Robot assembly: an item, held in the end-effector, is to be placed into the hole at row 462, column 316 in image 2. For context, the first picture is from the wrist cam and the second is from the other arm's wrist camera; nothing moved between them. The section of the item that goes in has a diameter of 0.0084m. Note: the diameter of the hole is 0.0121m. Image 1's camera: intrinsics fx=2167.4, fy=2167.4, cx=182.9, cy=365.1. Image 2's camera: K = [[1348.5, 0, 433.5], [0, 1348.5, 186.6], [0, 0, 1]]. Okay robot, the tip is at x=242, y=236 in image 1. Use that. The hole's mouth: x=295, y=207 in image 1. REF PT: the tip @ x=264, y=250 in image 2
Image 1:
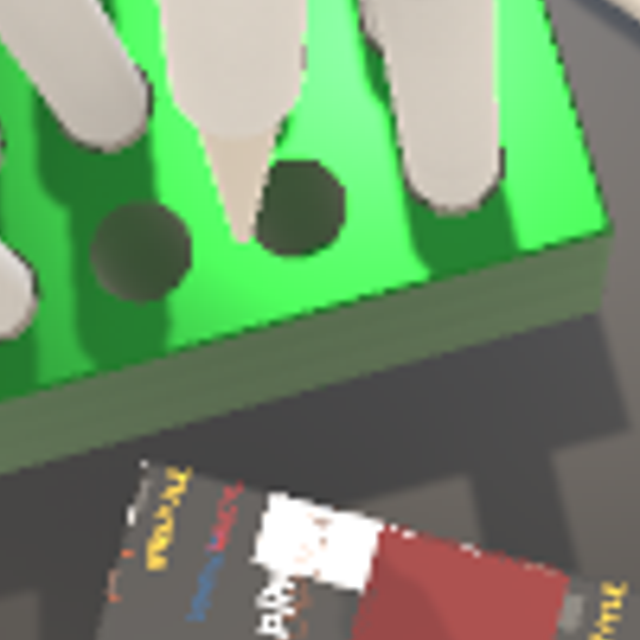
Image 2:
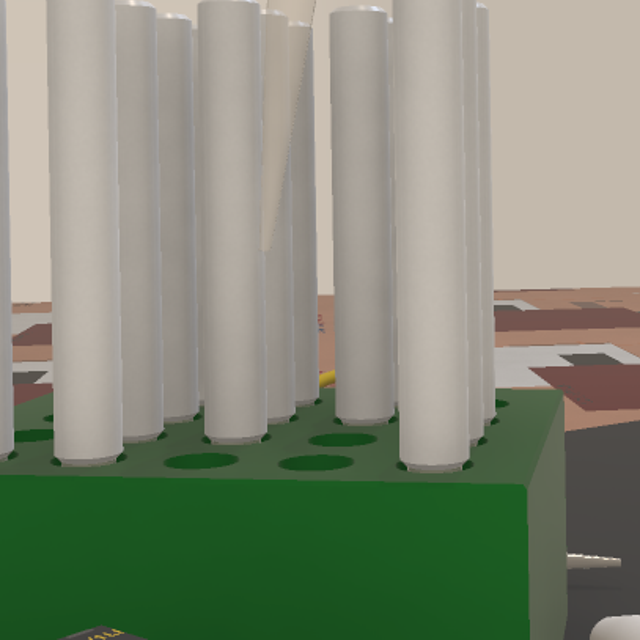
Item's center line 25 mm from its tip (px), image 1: x=239, y=158
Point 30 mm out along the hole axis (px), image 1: x=266, y=137
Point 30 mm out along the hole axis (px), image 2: x=312, y=268
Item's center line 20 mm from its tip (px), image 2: x=279, y=115
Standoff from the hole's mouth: 33 mm
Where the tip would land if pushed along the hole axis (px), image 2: x=268, y=476
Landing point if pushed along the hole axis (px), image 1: x=278, y=301

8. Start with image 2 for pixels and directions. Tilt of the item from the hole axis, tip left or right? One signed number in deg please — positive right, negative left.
-7

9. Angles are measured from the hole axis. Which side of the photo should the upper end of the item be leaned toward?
The left.

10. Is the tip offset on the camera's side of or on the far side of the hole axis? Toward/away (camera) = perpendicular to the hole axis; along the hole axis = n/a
Camera's side

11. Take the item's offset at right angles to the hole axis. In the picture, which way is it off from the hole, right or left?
left

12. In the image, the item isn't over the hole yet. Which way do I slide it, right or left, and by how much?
Right, 7 mm

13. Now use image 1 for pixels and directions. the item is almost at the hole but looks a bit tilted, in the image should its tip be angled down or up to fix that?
its tip should be angled up.

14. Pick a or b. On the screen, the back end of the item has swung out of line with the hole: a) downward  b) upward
b
